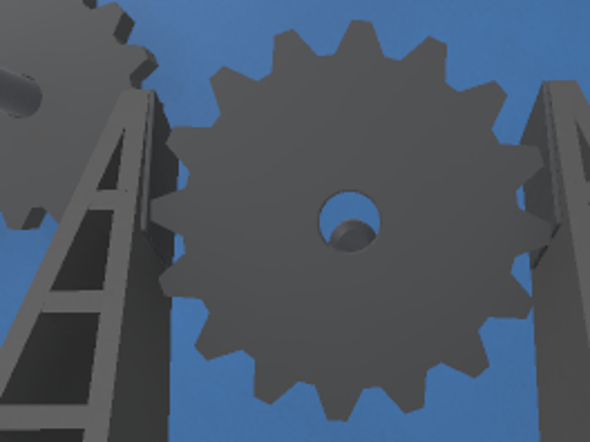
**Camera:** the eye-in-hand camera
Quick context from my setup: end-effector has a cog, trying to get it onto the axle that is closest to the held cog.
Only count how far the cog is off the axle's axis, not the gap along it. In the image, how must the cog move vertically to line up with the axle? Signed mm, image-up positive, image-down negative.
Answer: -3.1 mm
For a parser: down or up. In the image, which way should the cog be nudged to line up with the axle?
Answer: down
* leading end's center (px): (349, 221)
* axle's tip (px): (353, 245)
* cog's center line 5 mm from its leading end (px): (349, 222)
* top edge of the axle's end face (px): (353, 230)
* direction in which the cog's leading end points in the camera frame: [0.04, -0.03, 1.00]
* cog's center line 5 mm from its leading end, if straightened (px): (349, 222)
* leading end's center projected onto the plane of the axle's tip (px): (349, 221)
